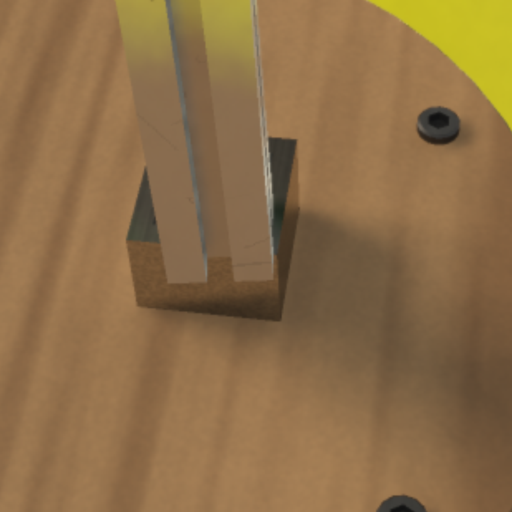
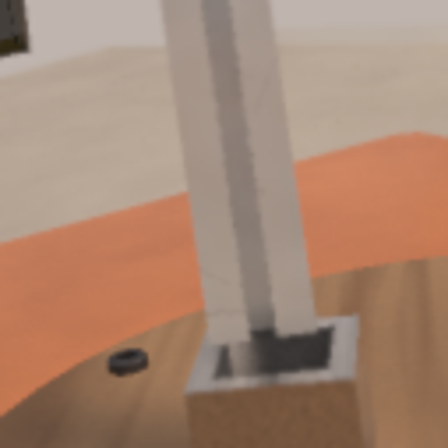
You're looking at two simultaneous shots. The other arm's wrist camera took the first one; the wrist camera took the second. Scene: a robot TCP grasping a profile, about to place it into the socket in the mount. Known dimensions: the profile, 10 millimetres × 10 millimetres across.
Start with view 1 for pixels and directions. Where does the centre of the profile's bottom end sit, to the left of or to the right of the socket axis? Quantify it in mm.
0.3 mm right
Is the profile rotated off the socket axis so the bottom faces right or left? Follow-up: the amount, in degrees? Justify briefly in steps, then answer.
Bottom at [221, 237]
30 mm back along its center line: [194, 29]
If it were straight, that would be at [199, 13]
The difference has a component of 7.0 px left
At about 12.26 px/mm, that's 7.0 / 12.26 = 0.6 mm
Its top leans asin(0.6 / 30) = 1° that way, so its bottom points right
=> 1° right
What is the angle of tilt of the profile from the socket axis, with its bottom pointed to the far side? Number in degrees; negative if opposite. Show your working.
If it were straight, the profile would be seen about 38° from end-on
It's seen about 34° from end-on
Its top leans 38 - 34 = 4° to the near side, so its bottom points to the far side
=> +4
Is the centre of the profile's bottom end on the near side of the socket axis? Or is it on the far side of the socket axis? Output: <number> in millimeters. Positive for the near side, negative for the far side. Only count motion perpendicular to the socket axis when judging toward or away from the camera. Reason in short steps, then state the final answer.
View 1: bottom at [221, 237], socket at [213, 188]
View 2: bottom at [261, 323], socket at [275, 351]
Let g be the gap along the axis, d the offset away from view 1's camera, and s the offset to the right in view 1
s ≈ 0.3 mm
In view 1 it looks -4.8 mm out along the axis: 0.64 g + 0.77 d = -4.8
In view 2 it looks 2.8 mm out along the axis: 0.93 g - 0.36 d - 0.03 s = 2.8
Solving: g = 0.5 mm, d = -6.6 mm
=> +6.6
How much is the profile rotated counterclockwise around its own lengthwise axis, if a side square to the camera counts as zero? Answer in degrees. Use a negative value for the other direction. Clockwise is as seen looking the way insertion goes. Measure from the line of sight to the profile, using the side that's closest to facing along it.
-7
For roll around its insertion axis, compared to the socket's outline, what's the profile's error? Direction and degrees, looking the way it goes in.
Counterclockwise 9°
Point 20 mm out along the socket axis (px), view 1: [199, 46]
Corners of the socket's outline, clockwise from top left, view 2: [226, 335], [334, 325], [329, 369], [212, 380]
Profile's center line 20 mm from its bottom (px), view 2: [231, 116]
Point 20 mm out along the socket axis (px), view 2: [241, 137]
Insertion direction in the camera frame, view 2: [0.16, 0.98, 0.09]
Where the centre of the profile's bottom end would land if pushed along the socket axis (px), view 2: [262, 327]
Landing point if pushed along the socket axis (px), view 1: [221, 240]
